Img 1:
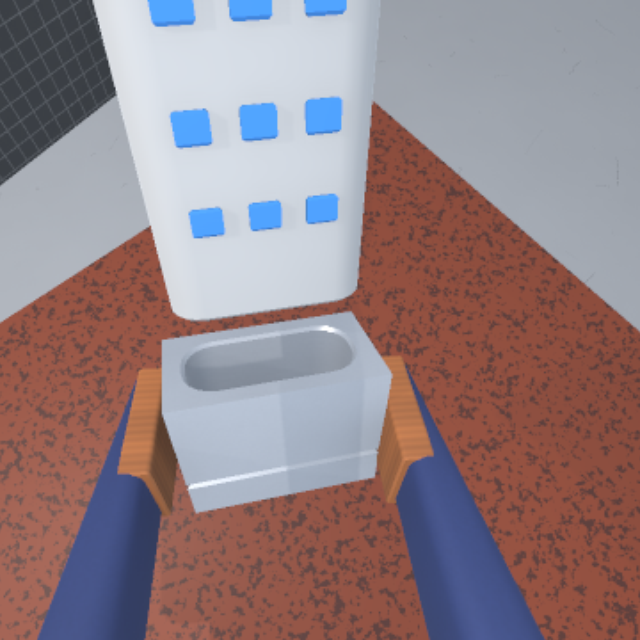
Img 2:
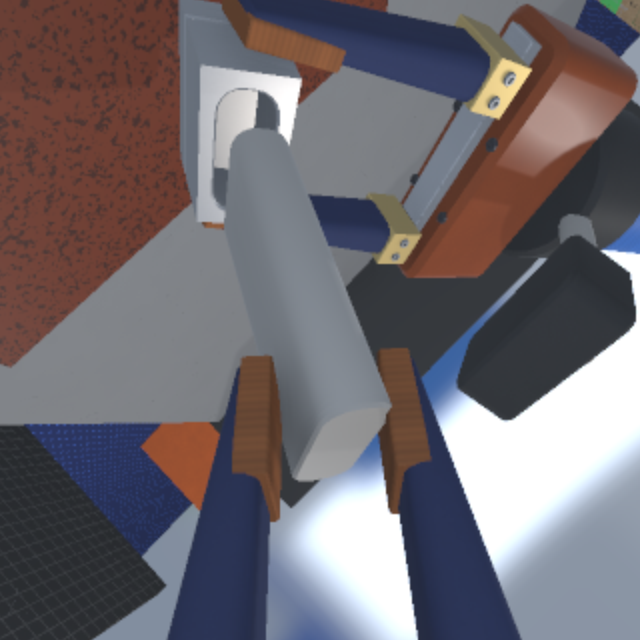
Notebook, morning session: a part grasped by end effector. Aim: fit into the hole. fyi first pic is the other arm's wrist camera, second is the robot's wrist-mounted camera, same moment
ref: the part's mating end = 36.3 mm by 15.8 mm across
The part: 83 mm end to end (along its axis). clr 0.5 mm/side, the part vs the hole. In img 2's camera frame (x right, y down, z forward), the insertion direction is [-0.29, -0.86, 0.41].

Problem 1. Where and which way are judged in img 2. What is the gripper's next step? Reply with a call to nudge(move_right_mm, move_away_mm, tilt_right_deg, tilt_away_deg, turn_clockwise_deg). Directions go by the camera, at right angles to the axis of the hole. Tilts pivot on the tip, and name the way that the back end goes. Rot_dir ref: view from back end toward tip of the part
nudge(0.2, 0.4, 0, 0, 0)
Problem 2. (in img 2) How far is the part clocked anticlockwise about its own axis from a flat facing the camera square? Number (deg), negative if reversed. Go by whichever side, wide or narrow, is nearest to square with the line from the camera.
-23
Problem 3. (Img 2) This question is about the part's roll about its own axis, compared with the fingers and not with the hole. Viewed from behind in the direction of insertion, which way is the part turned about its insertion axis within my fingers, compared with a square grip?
Clockwise
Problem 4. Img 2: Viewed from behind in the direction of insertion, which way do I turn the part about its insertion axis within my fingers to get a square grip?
Anticlockwise
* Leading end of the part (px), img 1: (264, 293)
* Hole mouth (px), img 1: (268, 355)
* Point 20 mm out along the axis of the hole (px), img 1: (261, 268)
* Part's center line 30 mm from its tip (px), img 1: (249, 105)
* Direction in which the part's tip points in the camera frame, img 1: [0.05, 0.72, 0.70]
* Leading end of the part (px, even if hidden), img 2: (254, 190)
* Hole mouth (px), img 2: (243, 158)
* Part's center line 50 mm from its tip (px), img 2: (299, 328)
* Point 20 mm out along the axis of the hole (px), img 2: (259, 203)
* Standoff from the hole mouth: 14.7 mm
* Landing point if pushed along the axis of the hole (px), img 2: (243, 157)
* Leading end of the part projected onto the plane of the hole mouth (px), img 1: (269, 354)
